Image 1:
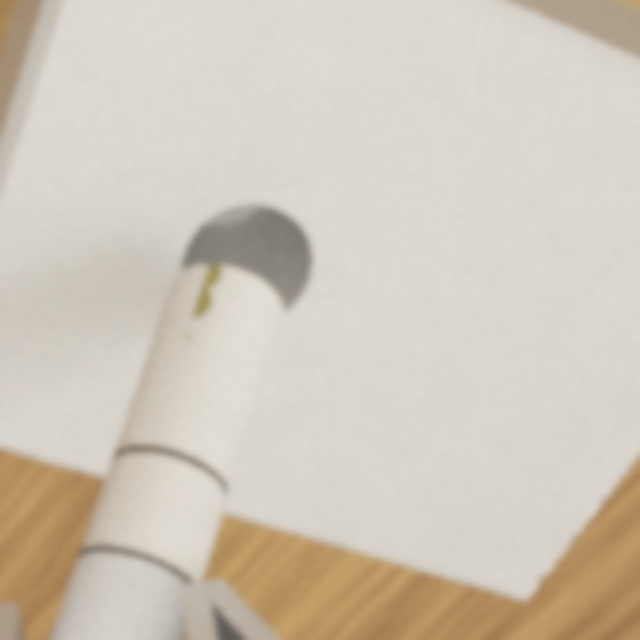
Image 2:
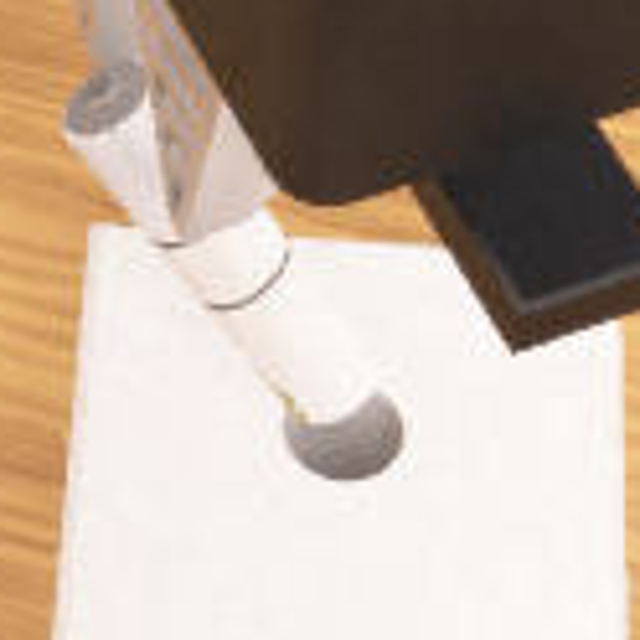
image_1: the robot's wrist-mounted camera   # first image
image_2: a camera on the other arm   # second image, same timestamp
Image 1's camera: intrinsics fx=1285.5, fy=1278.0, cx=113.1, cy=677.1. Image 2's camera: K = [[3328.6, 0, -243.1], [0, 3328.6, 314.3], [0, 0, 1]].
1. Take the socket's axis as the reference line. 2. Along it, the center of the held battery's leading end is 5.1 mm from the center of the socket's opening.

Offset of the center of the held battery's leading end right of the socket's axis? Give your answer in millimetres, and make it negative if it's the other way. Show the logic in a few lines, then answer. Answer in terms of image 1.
Tip at (228, 298), socket at (246, 268)
Gap along the axis ≈ 5.1 mm
Pushed straight in, it lands at (222, 272)
Its miss has a component of 24.8 px left
Scale that way ≈ 10.9 px/mm
Offset = 24.8 / 10.9 = 2.3 mm
Answer: -2.3
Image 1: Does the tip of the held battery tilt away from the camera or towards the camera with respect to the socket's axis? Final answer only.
towards
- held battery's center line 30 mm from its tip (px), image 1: (131, 594)
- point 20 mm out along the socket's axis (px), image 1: (275, 380)
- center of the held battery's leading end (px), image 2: (336, 385)
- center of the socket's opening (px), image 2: (343, 430)
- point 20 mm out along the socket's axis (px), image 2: (360, 317)
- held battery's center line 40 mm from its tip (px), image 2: (128, 125)
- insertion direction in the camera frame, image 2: [0.06, 0.57, 0.82]
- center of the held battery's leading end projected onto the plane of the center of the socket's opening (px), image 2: (332, 413)
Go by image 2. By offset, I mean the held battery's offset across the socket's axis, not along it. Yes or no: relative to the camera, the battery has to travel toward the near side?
Yes
